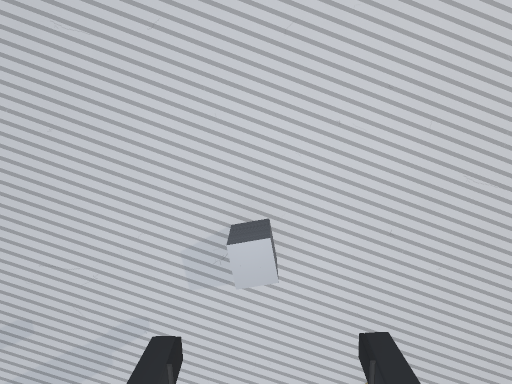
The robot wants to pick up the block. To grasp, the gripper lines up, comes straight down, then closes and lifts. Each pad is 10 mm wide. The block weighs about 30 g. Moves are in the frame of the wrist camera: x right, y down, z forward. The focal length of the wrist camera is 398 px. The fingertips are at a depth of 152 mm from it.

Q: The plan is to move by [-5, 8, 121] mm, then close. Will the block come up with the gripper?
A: No
